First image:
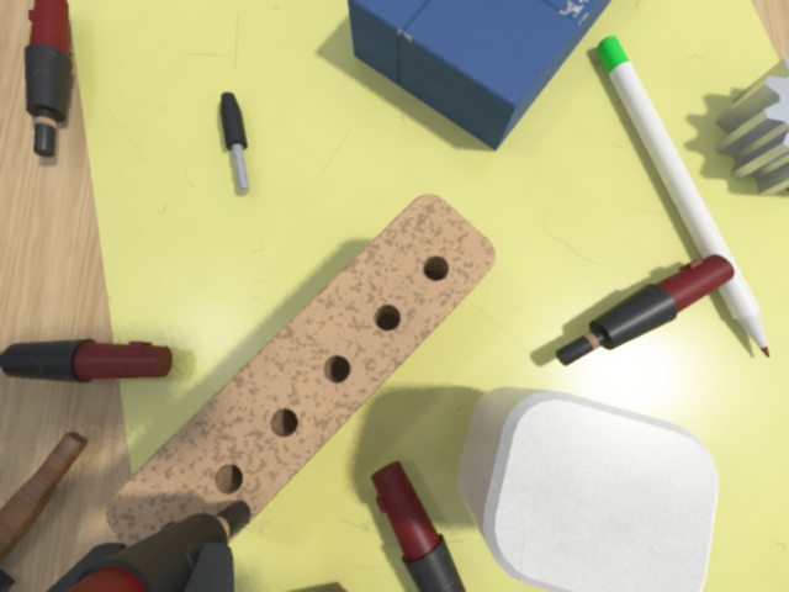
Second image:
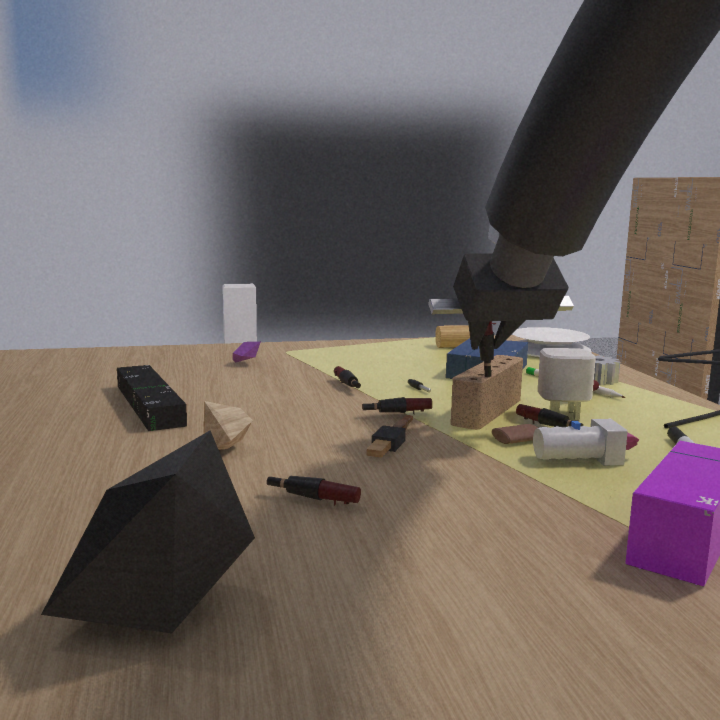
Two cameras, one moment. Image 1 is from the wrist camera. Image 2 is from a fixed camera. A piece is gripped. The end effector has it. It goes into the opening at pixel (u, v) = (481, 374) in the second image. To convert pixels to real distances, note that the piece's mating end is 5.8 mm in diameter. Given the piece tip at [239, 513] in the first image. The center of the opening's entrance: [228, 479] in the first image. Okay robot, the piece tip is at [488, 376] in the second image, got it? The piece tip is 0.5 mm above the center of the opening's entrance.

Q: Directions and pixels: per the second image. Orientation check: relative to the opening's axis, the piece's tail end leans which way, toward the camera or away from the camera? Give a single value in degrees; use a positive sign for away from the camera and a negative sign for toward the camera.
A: -6
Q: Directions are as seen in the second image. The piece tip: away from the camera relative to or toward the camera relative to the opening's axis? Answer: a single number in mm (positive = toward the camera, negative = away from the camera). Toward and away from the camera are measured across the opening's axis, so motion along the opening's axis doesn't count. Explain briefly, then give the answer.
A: The second image: leading end at [488, 376], opening at [481, 374]
The first image: leading end at [239, 513], opening at [228, 479]
Let g be the gap along the axis, d the offset away from the second image's camera, and s the offset to the right in the second image
s ≈ 5.8 mm
In the second image it looks -0.8 mm out along the axis: 0.97 g + 0.24 d = -0.8
In the first image it looks 1.2 mm out along the axis: 0.39 g - 0.76 d - 0.53 s = 1.2
Solving: g = 0.5 mm, d = -5.4 mm
=> 5.4
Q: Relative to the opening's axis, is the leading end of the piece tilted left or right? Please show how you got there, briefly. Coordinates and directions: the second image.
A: Leading end at [488, 376]
30 mm back along its center line: [486, 342]
If it were straight, that would be at [489, 341]
The difference has a component of 3.7 px left
At about 1.22 px/mm, that's 3.7 / 1.22 = 3.0 mm
Its tail end leans asin(3.0 / 30) = 6° that way, so its leading end points right
=> Right
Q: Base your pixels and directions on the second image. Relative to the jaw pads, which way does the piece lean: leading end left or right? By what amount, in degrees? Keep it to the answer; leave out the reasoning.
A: Right, 8°
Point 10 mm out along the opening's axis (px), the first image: [210, 490]
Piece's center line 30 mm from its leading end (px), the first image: [148, 583]
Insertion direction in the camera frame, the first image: [0.00, 0.18, 0.98]
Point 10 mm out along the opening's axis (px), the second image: [481, 363]
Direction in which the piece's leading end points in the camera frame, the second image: [0.10, 0.95, 0.31]
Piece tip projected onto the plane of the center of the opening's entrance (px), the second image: [488, 376]
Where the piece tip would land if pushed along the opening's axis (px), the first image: [240, 512]
